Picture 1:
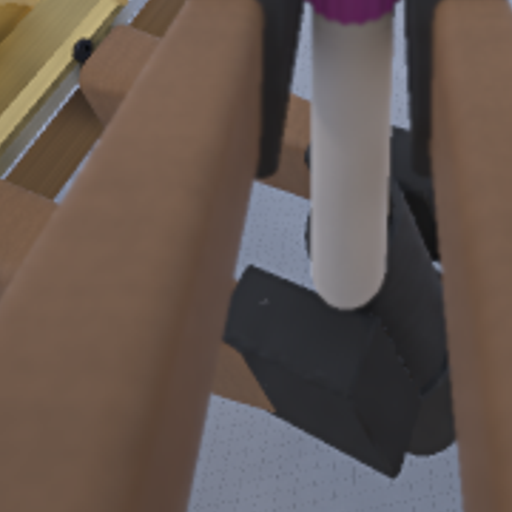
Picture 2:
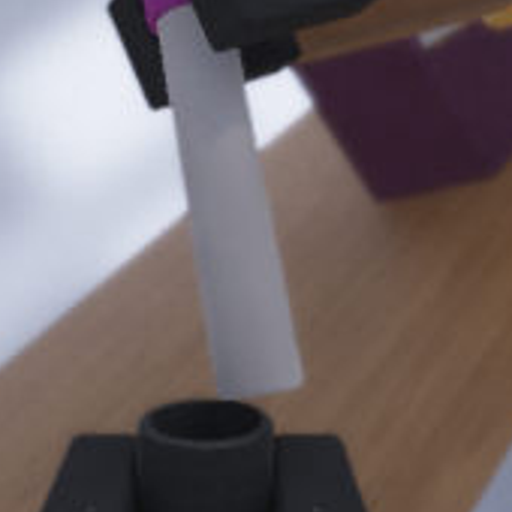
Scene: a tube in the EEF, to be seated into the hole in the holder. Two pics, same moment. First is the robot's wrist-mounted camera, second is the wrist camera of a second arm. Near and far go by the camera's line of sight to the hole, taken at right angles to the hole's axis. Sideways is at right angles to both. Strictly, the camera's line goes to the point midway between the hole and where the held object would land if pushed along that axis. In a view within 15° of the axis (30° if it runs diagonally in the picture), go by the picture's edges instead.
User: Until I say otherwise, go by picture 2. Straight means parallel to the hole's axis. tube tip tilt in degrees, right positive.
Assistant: 10
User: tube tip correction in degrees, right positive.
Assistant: -10
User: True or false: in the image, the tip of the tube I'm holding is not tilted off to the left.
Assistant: True
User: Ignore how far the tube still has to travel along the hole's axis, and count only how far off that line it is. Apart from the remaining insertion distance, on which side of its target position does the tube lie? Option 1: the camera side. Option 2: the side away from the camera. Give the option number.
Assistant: 2
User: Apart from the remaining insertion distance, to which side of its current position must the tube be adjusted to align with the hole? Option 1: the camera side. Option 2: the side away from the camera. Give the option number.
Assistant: 1
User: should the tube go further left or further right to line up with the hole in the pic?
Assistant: further left
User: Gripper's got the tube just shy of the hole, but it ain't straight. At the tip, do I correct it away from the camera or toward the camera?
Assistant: Away
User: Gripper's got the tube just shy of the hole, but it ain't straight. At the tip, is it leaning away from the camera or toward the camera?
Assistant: Toward
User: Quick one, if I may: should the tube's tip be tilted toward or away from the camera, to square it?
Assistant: Away
